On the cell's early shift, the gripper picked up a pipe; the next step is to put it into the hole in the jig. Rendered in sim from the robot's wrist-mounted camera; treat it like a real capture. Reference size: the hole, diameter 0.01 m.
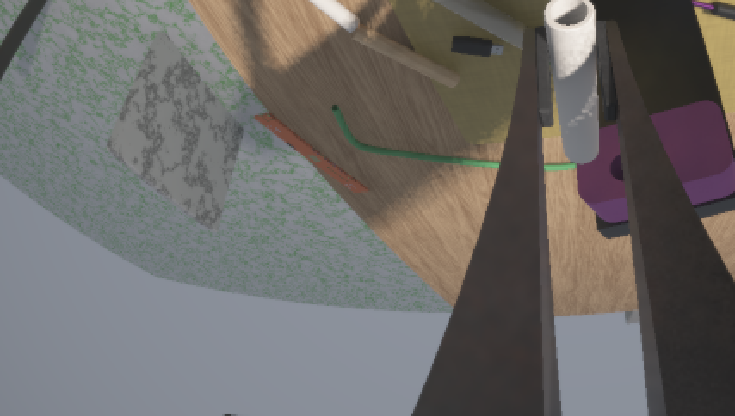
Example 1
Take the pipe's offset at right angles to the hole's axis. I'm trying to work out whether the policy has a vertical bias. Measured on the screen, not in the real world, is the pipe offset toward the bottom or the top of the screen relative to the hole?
Bottom
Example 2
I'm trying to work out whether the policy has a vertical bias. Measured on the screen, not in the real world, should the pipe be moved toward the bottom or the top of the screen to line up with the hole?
Top
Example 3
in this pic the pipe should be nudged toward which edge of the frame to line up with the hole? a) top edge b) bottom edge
a
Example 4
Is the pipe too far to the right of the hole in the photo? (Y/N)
N
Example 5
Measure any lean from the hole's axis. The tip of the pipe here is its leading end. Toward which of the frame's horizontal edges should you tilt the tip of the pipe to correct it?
Toward the top edge
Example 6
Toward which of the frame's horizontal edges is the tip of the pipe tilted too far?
Toward the bottom edge
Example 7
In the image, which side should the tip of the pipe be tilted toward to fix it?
Right
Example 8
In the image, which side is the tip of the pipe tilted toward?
Left
